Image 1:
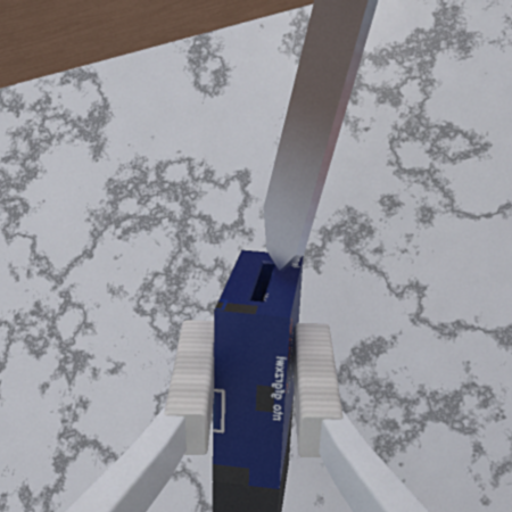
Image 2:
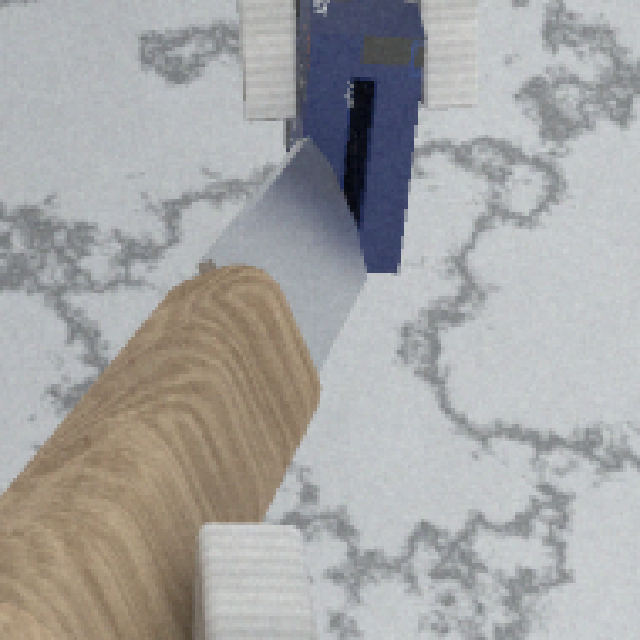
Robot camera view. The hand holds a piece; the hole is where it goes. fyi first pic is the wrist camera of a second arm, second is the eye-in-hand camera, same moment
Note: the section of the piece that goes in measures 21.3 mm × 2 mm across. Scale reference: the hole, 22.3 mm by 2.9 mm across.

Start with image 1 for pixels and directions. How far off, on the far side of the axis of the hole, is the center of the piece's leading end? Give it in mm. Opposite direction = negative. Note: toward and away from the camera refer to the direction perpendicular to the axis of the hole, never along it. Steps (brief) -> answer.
Image 1: leading end at (274, 259), hole at (263, 279)
Image 2: leading end at (340, 196), hole at (356, 156)
Let g be the gap along the axis, d the offset away from image 1's camera, and s the offset to the right in image 1
s ≈ 2.4 mm
In image 1 it looks 4.8 mm out along the axis: 0.91 g + 0.4 d = 4.8
In image 2 it looks 5.2 mm out along the axis: 0.34 g + 0.93 d - 0.11 s = 5.2
Solving: g = 3.2 mm, d = 4.7 mm
Final answer: +4.7

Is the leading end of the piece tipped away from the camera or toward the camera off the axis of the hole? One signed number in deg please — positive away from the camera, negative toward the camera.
+8

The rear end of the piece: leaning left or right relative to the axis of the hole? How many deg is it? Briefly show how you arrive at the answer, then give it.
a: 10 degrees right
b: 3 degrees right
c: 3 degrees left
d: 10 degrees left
Leading end at (274, 259)
50 mm back along its center line: (332, 43)
If it were straight, that would be at (286, 31)
The difference has a component of 45.6 px right
At about 5.03 px/mm, that's 45.6 / 5.03 = 9.1 mm
Its rear end leans asin(9.1 / 50) = 10° that way, so its leading end points left
Final answer: a

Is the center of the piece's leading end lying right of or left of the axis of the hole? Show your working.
Leading end at (274, 259), hole at (263, 279)
Gap along the axis ≈ 3.2 mm
Pushed straight in, it lands at (274, 272)
Its miss has a component of 10.4 px right
Scale that way ≈ 4.29 px/mm
Offset = 10.4 / 4.29 = 2.4 mm
Final answer: Right

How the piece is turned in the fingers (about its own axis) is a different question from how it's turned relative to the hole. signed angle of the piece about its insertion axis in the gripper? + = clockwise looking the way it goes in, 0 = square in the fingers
-27°

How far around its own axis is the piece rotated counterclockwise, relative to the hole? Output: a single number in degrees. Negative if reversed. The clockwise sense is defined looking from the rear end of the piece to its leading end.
+28
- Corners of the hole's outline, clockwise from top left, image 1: (263, 261), (275, 262), (263, 301), (249, 299)
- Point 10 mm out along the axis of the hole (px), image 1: (265, 239)
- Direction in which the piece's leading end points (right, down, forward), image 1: [-0.22, 0.82, 0.52]
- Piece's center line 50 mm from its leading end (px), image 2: (279, 292)
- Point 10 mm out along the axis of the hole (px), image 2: (359, 181)
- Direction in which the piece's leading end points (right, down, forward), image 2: [0.26, -0.34, 0.90]
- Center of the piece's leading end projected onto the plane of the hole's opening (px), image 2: (339, 188)

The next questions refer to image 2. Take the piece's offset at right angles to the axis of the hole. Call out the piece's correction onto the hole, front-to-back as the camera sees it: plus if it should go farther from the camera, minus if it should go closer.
-4.4 mm

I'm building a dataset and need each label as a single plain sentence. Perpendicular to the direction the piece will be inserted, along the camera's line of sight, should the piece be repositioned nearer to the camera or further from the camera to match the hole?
It should be repositioned nearer to the camera.
